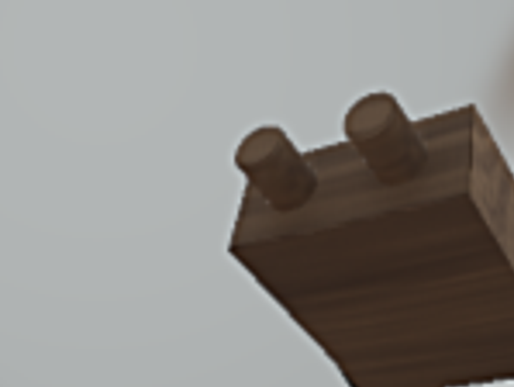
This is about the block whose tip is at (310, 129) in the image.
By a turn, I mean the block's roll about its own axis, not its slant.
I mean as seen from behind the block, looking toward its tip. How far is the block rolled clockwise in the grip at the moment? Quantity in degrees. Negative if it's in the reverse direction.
14.3
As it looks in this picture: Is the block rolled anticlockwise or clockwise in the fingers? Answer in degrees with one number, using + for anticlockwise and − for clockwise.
14.3
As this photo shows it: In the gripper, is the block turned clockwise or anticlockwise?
anticlockwise
